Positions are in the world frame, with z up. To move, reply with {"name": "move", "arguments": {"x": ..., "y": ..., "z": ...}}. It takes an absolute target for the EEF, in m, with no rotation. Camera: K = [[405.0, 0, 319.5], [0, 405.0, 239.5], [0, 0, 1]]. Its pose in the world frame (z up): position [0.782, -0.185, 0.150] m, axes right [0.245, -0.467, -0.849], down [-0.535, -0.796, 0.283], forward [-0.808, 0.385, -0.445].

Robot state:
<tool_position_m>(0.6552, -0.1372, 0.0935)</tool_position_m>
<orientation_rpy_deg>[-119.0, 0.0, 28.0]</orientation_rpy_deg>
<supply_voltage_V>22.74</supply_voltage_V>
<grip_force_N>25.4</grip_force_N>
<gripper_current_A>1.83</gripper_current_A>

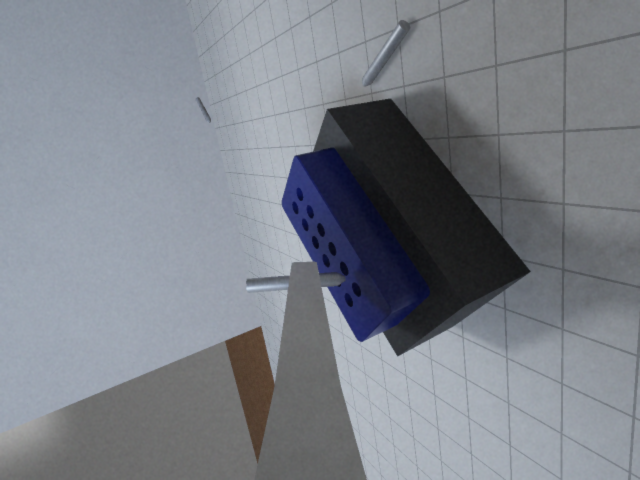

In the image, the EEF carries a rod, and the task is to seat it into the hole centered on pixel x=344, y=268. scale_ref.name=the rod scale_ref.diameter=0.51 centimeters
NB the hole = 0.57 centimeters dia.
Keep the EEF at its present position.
{"name": "move", "arguments": {"x": 0.6552, "y": -0.1372, "z": 0.0935}}
